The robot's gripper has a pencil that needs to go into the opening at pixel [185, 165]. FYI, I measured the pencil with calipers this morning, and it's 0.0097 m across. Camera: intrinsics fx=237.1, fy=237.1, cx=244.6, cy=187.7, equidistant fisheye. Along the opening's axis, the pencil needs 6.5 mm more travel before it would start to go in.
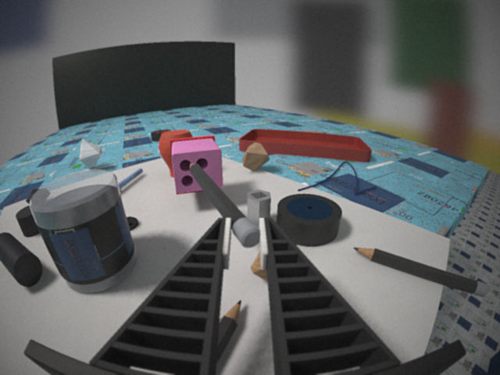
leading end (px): [190, 164]
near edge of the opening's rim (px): [184, 159]
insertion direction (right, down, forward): [-0.28, -0.39, 0.88]
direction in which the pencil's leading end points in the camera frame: [-0.42, -0.36, 0.83]
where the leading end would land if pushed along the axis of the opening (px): [190, 161]
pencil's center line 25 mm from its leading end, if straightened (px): [193, 174]
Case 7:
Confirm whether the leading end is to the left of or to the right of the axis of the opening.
right
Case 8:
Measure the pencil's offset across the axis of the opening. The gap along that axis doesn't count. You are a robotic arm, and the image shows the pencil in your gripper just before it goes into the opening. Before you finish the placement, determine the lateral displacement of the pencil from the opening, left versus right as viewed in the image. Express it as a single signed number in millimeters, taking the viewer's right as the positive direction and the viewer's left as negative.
+4 mm
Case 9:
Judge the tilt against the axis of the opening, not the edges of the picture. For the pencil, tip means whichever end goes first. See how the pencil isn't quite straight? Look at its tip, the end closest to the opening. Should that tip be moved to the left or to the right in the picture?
Right
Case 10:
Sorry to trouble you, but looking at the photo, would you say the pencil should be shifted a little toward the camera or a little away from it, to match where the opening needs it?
away
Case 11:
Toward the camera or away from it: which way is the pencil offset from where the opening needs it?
Toward
